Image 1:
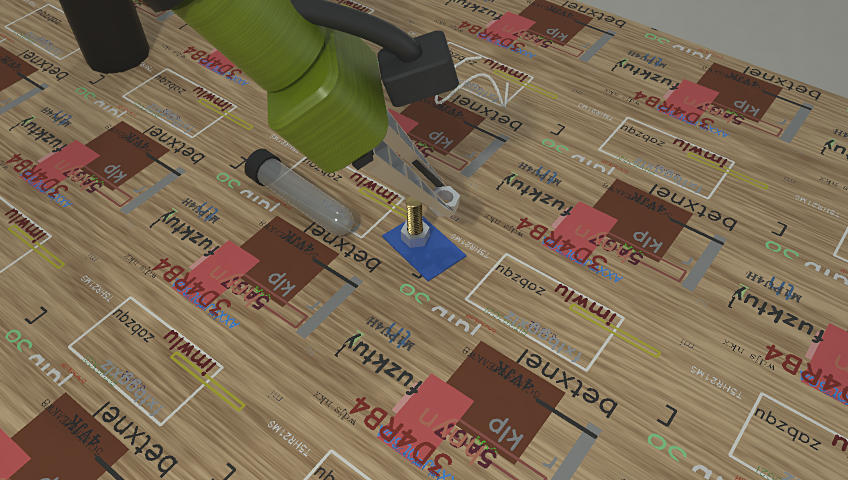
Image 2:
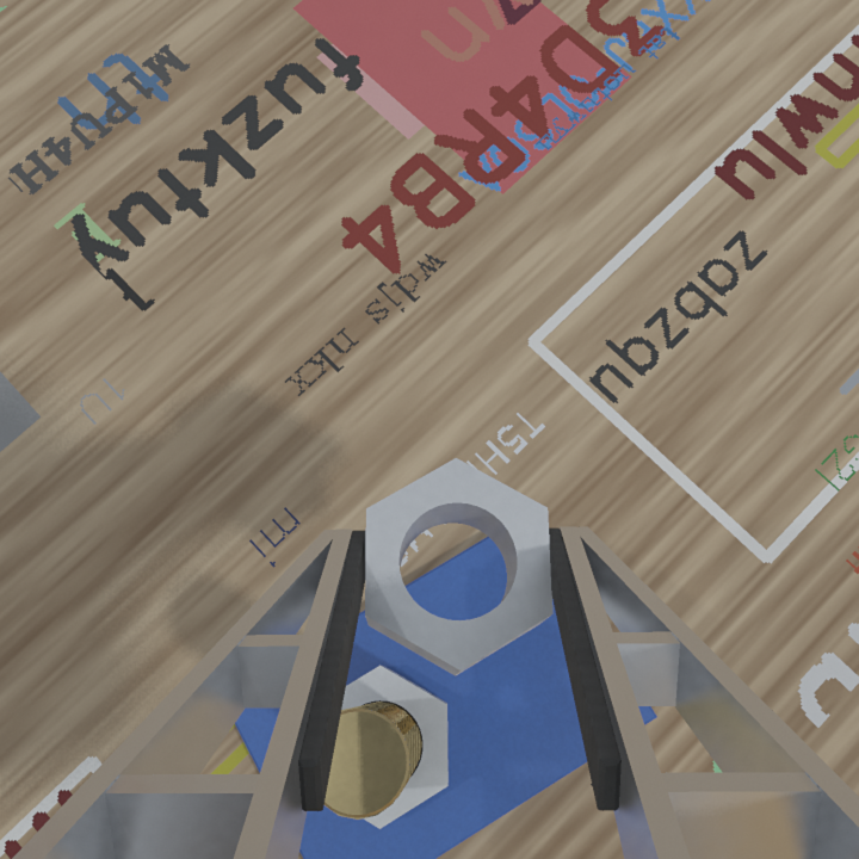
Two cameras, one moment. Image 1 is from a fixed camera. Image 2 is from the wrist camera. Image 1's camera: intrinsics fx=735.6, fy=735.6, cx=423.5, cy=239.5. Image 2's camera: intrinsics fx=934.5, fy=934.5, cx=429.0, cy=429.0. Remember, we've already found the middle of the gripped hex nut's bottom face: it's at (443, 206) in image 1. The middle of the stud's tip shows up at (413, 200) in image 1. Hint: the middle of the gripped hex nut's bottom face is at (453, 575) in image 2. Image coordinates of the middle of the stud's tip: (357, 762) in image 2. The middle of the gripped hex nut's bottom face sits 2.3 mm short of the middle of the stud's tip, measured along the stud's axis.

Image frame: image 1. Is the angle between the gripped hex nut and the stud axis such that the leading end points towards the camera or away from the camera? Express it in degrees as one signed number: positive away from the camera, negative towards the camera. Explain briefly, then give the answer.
If it were straight, the gripped hex nut would be seen about 43° from end-on
It's seen about 41° from end-on
Its tail end leans 43 - 41 = 2° towards the camera, so its leading end points away from the camera
Answer: 2
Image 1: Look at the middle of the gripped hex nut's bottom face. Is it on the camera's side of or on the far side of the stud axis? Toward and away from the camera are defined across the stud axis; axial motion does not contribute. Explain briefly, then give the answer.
Leading end at (443, 206), stud at (413, 200)
Gap along the axis ≈ 2.3 mm
Pushed straight on, it lands at (443, 208)
Its miss has a component of 8.0 px towards the camera
Scale that way ≈ 1.0 px/mm
Offset = 8.0 / 1.0 = 8.0 mm
Answer: Camera's side
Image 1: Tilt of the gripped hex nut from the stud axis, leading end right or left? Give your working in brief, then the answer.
Leading end at (443, 206)
10 mm back along its center line: (444, 196)
If it were straight, that would be at (443, 196)
The difference has a component of 0.7 px right
At about 1.41 px/mm, that's 0.7 / 1.41 = 0.5 mm
Its tail end leans asin(0.5 / 10) = 3° that way, so its leading end points left
Answer: Left
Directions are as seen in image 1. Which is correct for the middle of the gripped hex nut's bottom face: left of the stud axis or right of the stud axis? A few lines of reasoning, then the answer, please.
Leading end at (443, 206), stud at (413, 200)
Gap along the axis ≈ 2.3 mm
Pushed straight on, it lands at (443, 208)
Its miss has a component of 29.8 px right
Scale that way ≈ 1.38 px/mm
Offset = 29.8 / 1.38 = 21.6 mm
Answer: Right
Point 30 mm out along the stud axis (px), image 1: (412, 171)
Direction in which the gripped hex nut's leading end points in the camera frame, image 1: [-0.03, 0.62, 0.79]
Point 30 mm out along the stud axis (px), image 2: (319, 792)
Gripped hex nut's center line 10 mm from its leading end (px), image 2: (458, 560)
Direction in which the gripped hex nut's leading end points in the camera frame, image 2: [-0.03, 0.31, 0.95]
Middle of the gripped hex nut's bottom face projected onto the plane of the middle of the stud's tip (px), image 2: (453, 578)
